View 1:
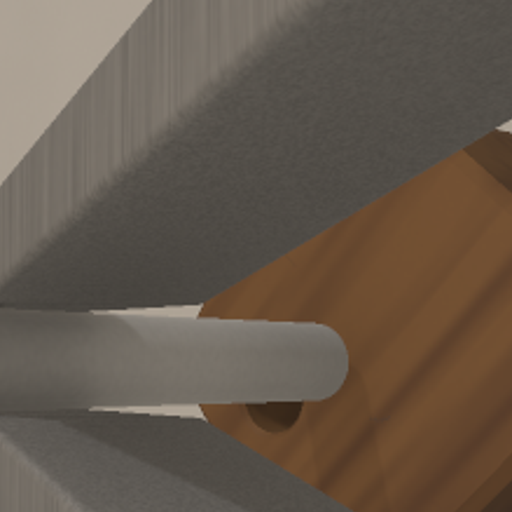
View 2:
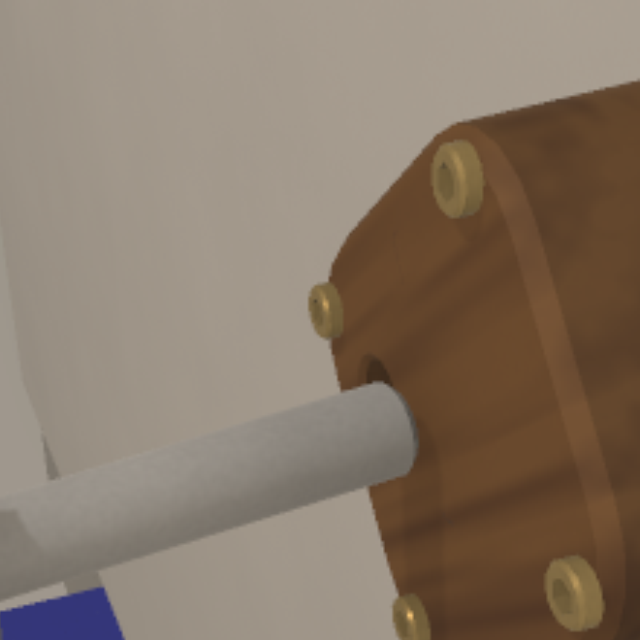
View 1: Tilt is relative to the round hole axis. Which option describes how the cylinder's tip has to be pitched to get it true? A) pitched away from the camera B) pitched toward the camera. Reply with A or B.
B
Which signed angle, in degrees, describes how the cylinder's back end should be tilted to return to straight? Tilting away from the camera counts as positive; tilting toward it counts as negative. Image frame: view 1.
+5°
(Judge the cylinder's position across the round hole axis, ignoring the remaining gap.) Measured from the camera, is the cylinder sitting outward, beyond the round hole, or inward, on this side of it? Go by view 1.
Inward
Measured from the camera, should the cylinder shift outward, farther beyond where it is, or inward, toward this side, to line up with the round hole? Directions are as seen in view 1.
Outward
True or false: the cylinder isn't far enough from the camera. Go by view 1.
True
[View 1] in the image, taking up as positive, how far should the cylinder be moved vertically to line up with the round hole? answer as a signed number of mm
-3.8 mm
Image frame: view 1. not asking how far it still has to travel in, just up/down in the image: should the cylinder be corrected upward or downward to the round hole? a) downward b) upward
a
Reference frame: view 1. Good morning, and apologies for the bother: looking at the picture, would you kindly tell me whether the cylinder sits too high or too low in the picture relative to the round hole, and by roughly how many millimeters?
Too high, by 3.8 mm
